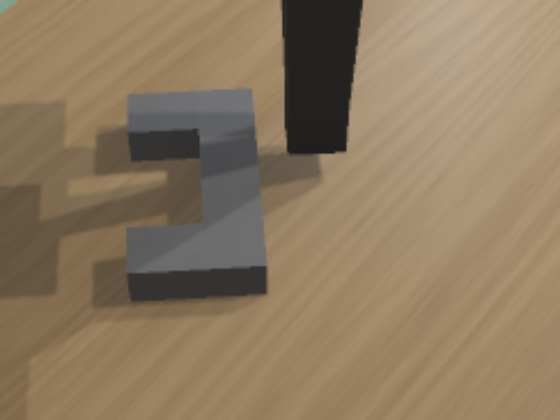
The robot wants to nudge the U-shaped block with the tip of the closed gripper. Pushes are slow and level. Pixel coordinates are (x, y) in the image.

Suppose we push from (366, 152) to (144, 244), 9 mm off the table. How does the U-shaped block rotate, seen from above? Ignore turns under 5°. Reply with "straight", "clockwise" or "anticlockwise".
clockwise
